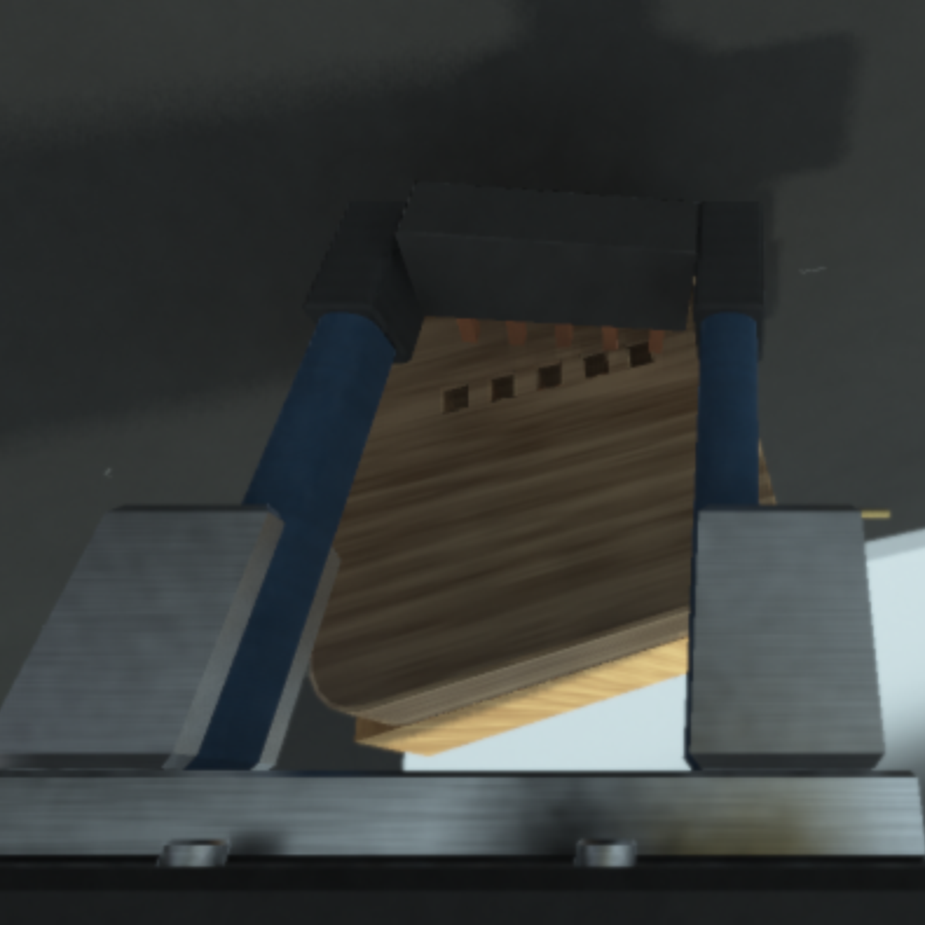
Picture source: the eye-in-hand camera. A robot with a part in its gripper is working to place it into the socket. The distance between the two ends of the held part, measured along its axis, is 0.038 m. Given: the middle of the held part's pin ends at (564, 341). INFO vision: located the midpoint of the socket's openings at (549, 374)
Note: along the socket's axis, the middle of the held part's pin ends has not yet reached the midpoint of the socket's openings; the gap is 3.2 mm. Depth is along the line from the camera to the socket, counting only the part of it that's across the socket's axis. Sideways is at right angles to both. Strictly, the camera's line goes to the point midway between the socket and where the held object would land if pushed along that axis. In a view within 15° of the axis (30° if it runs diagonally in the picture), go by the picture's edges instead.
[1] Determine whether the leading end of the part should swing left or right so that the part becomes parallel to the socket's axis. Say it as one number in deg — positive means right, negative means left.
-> 7
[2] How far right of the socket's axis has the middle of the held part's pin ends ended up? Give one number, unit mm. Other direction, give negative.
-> 4
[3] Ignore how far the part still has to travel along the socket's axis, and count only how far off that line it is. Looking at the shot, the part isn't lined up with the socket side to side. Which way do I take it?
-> Left
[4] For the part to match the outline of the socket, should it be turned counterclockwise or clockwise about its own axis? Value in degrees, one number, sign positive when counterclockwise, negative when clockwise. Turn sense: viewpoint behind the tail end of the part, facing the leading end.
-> 14
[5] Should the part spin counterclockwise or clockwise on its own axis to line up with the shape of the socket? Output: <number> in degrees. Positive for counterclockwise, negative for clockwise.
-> 14
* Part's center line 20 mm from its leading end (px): (559, 281)
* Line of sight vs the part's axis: 27 deg
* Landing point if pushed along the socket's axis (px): (567, 349)
